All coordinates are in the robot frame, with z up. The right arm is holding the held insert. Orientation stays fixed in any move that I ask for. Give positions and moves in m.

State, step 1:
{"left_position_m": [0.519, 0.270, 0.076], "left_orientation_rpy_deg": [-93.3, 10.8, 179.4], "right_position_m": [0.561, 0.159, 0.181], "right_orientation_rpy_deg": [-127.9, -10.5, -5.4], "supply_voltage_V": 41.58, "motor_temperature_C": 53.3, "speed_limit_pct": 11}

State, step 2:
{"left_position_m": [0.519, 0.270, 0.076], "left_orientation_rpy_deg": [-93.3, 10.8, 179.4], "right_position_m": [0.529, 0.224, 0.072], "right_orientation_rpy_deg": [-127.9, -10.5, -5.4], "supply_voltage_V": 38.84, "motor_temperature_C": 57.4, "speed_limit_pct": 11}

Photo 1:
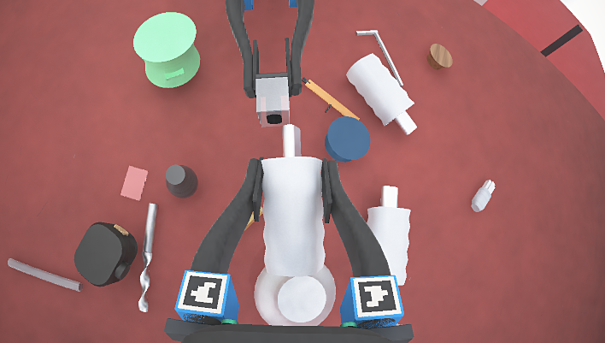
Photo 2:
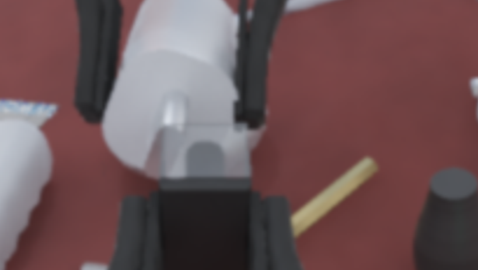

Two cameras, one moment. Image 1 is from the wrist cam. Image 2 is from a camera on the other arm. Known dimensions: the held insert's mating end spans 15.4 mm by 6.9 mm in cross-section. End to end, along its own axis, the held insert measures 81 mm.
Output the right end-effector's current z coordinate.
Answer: 0.072 m
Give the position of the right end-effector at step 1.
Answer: [0.561, 0.159, 0.181]
